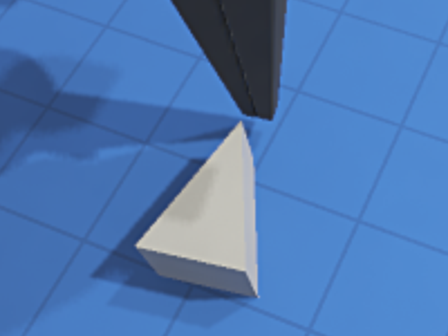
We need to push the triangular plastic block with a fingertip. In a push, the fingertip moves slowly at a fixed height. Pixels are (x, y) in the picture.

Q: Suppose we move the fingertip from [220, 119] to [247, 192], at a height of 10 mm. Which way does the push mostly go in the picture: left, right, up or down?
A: down

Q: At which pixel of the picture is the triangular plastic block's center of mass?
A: [216, 226]

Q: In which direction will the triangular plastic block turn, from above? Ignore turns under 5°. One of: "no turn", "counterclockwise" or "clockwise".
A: clockwise
